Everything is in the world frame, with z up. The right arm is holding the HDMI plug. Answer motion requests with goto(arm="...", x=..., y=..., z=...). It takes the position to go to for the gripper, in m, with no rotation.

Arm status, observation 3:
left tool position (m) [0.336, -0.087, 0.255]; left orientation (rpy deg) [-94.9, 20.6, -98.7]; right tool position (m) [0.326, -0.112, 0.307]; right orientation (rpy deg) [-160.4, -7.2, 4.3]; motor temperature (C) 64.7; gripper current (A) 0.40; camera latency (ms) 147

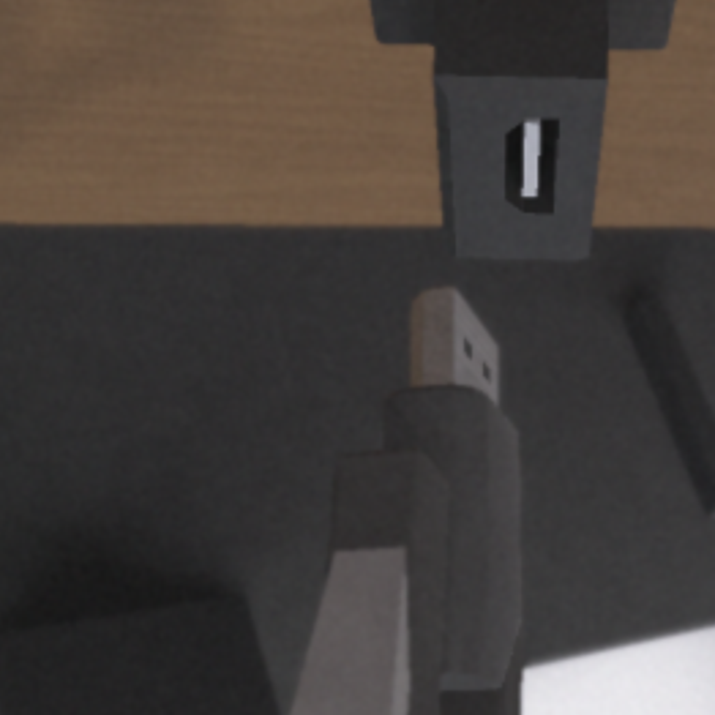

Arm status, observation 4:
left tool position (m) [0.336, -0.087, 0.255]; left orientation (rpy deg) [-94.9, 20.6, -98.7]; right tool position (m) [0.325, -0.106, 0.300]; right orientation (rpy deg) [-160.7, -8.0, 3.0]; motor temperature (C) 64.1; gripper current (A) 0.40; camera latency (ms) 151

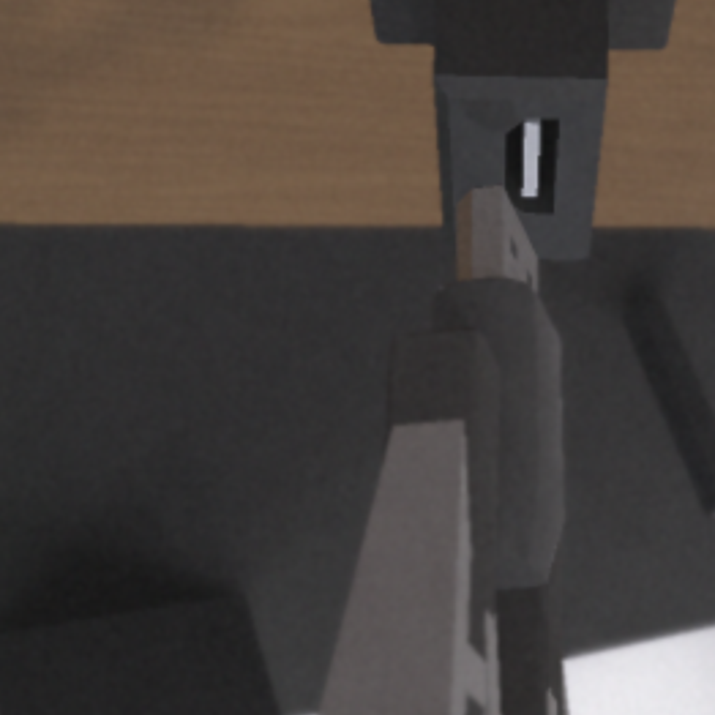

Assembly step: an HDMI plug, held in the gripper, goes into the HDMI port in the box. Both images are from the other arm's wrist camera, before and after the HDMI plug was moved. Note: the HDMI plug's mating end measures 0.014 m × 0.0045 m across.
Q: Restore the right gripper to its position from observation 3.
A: goto(arm="right", x=0.326, y=-0.112, z=0.307)
